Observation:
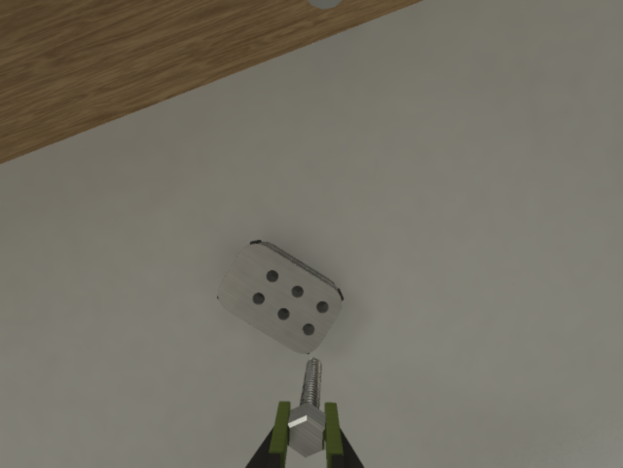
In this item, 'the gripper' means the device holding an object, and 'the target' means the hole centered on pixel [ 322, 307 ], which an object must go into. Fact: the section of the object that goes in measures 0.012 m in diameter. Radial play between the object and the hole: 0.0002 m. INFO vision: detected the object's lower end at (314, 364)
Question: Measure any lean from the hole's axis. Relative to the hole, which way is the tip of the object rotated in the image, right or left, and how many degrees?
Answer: Right, 4.6 degrees

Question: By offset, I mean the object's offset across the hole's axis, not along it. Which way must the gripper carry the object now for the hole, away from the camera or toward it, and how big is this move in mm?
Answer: Toward the camera, 24 mm.

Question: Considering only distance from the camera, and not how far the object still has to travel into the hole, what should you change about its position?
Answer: Move it closer to the camera

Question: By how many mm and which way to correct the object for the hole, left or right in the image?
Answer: 10 mm right

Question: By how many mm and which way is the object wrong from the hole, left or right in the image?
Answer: 10 mm left

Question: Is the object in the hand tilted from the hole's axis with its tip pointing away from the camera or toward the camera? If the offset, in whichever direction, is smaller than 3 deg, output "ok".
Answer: ok
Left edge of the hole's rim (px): (316, 307)
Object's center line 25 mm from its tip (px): (311, 390)
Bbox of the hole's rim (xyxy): [316, 301, 328, 313]
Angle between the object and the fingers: 4.6 deg
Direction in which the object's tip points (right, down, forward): [0.09, -0.02, 1.00]
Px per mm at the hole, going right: 1.0

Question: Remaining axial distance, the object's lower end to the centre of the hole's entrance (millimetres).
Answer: Can't tell exactly from this far: about 43 to 65 mm. A closer look would help.
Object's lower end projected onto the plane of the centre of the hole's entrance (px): (314, 331)
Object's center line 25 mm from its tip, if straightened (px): (314, 391)
